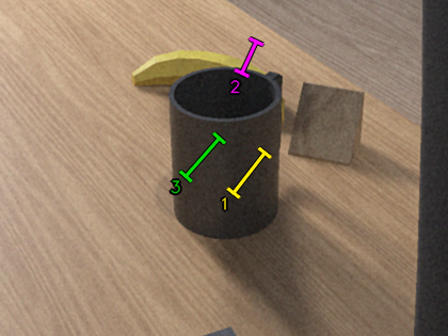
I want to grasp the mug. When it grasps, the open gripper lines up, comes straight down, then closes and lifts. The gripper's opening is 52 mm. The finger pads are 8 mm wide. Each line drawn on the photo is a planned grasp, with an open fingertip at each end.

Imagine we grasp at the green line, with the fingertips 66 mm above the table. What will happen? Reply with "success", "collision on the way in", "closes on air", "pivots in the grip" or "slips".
success
